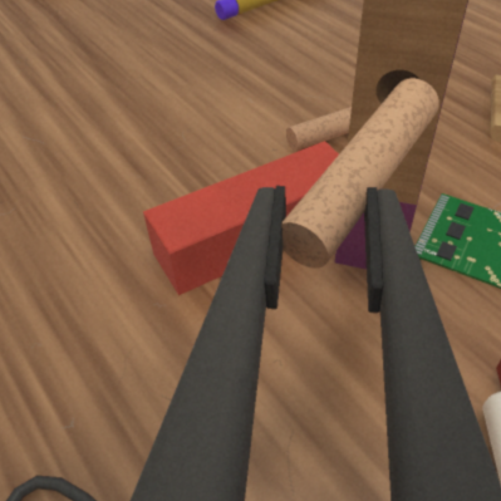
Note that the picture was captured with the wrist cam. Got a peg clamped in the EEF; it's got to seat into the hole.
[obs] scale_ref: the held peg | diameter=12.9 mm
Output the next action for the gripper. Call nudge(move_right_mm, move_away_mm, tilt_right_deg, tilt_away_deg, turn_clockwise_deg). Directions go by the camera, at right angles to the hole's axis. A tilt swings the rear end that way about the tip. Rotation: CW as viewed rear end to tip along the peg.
nudge(-4.8, 3.9, 18, -2, 0)
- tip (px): [415, 100]
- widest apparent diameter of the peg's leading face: 48 px
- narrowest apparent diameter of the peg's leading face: 40 px
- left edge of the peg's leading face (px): [394, 93]
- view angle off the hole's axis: 32 degrees
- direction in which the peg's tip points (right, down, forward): [0.54, -0.65, 0.53]
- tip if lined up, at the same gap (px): [395, 110]
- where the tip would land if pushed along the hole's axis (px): [419, 81]
